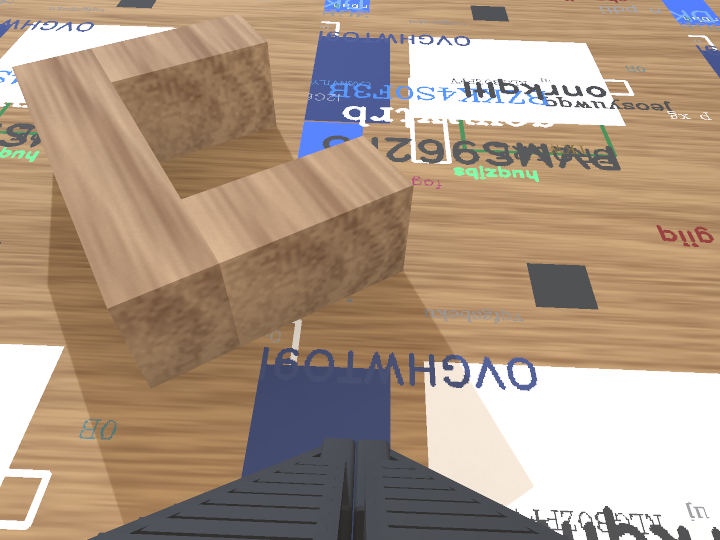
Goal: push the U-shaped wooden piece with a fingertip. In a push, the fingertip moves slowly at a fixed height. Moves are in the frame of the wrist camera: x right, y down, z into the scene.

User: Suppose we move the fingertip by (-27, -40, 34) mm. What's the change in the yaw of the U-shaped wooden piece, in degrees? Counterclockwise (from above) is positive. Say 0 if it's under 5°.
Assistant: 0
